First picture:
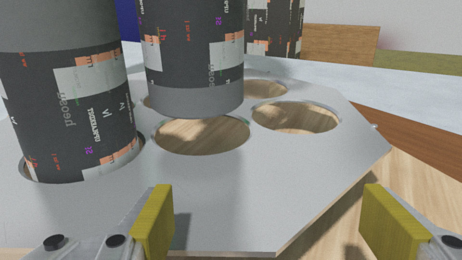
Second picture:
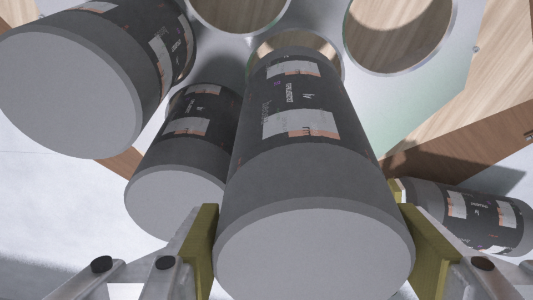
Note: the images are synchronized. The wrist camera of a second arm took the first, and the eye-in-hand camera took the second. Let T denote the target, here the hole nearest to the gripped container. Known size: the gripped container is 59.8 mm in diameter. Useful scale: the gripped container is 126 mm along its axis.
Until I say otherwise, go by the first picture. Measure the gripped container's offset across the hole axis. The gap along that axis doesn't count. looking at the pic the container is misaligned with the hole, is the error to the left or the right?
to the left
